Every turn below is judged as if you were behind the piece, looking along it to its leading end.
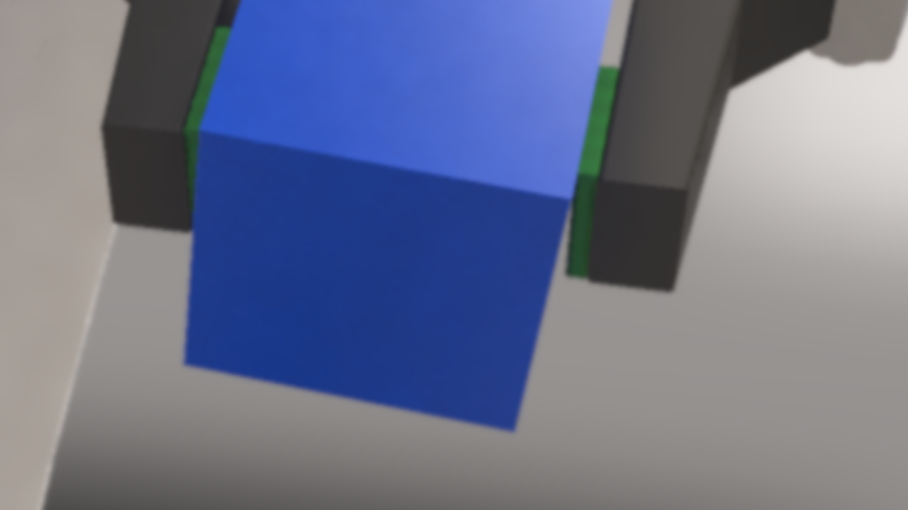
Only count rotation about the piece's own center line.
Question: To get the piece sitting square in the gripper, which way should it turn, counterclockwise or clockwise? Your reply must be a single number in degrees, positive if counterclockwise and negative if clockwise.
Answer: -6
